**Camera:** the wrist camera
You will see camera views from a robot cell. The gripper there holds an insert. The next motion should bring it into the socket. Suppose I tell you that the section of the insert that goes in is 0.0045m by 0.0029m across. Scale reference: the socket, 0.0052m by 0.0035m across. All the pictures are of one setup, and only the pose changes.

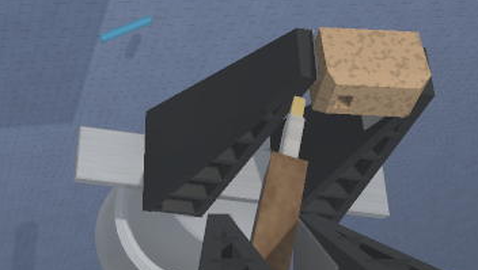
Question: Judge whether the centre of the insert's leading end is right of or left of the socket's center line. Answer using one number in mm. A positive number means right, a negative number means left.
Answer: -10.7
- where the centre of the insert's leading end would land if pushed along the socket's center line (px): (298, 97)
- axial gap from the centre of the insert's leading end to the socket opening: 1.0 mm

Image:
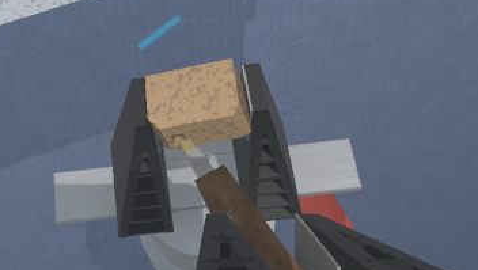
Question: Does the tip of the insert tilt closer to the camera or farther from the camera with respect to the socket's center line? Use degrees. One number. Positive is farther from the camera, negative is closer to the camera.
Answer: +27
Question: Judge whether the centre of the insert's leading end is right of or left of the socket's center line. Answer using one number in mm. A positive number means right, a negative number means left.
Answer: +2.0
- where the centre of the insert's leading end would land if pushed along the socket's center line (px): (185, 129)
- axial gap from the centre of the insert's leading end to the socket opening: 4.9 mm
